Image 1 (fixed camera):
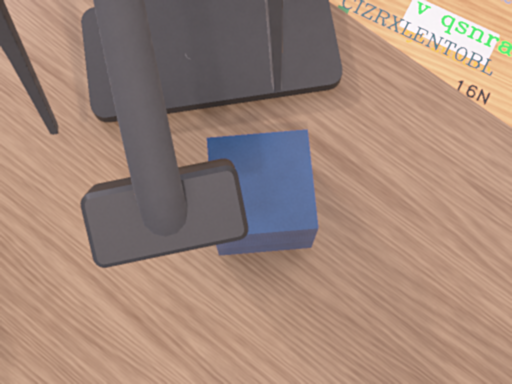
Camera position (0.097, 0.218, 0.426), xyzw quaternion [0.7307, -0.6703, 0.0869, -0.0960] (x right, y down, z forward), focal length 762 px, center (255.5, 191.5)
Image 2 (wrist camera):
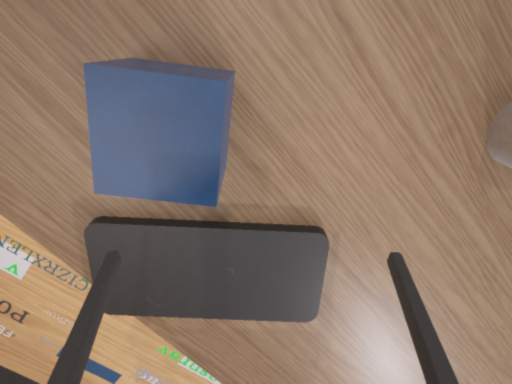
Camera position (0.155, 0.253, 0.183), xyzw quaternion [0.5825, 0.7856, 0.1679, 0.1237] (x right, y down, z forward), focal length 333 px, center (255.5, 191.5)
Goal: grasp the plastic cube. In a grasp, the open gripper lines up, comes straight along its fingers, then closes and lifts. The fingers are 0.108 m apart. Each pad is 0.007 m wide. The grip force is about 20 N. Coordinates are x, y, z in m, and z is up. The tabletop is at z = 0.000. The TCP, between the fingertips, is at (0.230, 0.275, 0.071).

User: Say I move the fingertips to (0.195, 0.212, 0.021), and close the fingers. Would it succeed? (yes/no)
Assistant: yes

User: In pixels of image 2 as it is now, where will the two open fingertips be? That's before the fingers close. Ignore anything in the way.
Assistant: (34, 102) and (262, 104)
